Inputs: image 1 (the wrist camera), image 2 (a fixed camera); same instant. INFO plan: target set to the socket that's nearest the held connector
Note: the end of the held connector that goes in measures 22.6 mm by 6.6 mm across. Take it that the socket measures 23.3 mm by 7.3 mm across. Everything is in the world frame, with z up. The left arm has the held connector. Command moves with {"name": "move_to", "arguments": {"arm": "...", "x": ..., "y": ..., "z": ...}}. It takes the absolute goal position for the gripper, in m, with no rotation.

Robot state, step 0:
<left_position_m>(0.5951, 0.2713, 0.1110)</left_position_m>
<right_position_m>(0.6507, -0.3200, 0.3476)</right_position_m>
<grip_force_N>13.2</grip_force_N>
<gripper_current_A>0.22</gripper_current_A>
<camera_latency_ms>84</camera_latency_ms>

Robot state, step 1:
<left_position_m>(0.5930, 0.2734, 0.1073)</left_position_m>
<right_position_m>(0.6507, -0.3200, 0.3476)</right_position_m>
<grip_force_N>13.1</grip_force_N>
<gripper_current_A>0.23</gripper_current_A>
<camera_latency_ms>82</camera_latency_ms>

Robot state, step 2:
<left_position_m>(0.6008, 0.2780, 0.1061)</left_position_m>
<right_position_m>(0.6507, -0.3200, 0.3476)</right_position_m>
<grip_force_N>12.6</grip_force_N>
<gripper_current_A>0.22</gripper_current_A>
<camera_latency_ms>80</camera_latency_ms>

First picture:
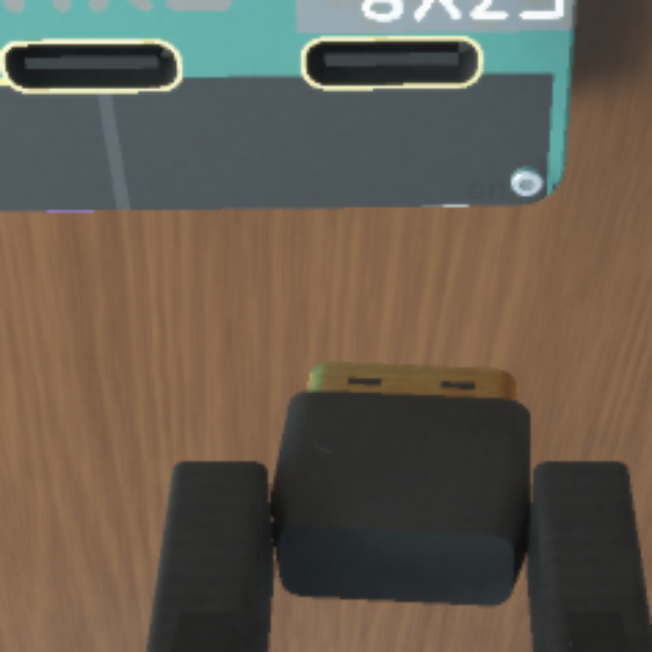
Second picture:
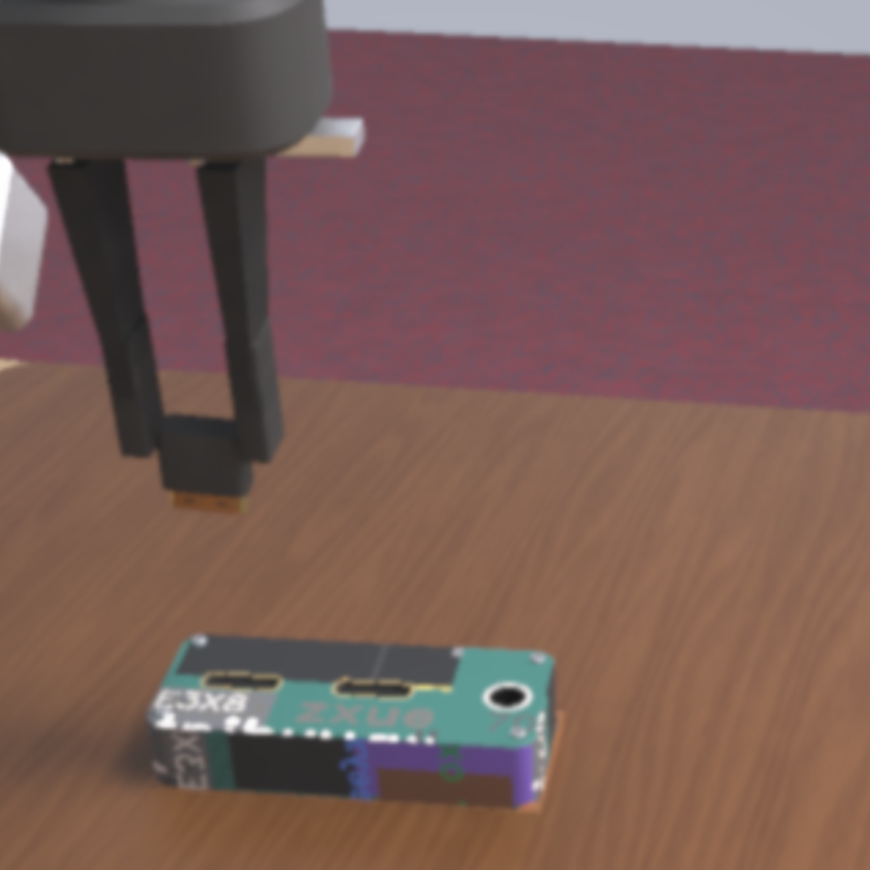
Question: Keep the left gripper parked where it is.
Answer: {"name": "move_to", "arguments": {"arm": "left", "x": 0.6008, "y": 0.2780, "z": 0.1061}}
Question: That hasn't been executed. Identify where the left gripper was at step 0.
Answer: (0.5951, 0.2713, 0.1110)
